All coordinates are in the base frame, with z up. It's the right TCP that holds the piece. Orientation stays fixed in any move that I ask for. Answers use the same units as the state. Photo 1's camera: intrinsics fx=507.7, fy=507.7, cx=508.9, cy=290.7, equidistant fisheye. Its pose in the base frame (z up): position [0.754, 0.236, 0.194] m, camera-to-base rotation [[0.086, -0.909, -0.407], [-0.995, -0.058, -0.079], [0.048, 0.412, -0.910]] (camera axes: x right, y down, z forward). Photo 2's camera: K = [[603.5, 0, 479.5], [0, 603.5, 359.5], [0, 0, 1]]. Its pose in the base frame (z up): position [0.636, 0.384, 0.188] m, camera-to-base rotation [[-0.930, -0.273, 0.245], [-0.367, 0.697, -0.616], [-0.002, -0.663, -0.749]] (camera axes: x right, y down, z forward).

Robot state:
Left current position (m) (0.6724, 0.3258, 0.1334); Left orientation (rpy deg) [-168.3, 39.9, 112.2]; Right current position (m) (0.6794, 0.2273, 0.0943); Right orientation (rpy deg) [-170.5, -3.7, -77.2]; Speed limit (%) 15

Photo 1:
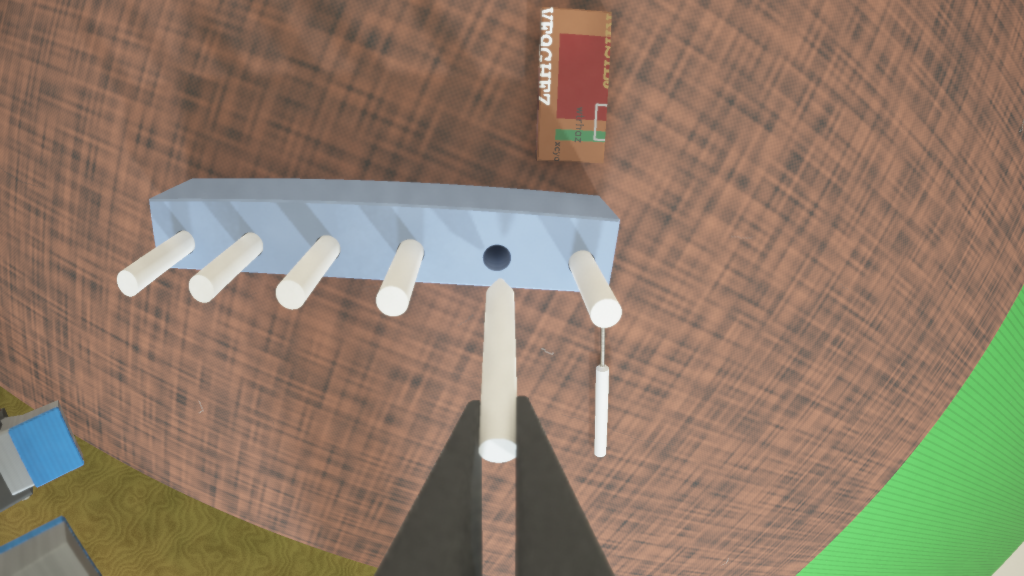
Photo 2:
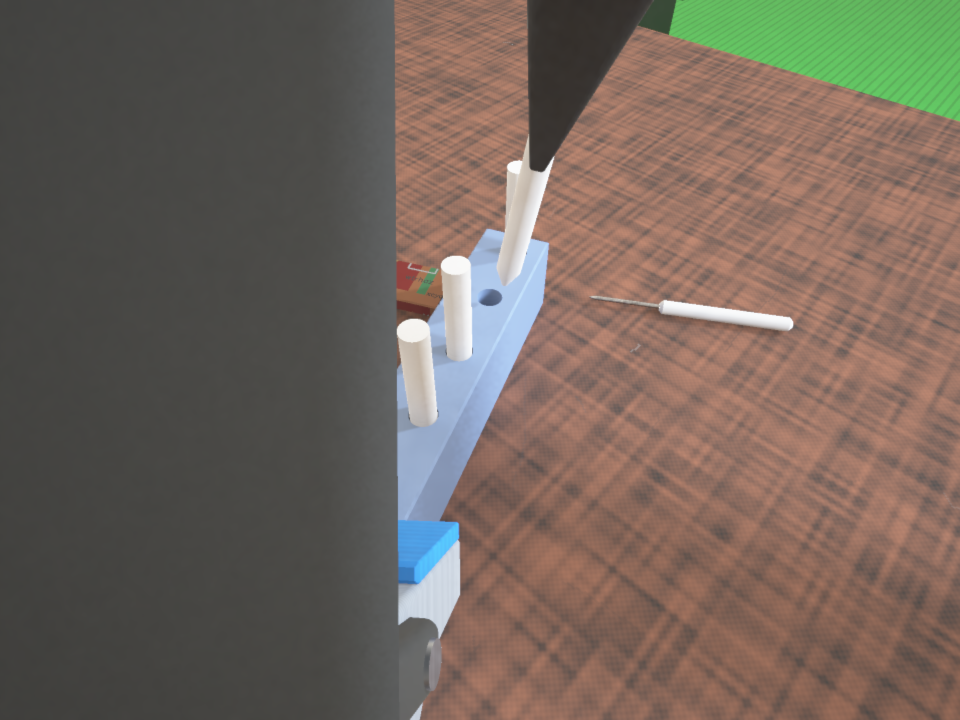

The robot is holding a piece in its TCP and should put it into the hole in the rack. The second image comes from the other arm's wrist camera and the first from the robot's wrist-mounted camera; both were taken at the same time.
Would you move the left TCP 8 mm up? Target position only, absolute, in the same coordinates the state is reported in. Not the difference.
(0.6724, 0.3258, 0.1414)
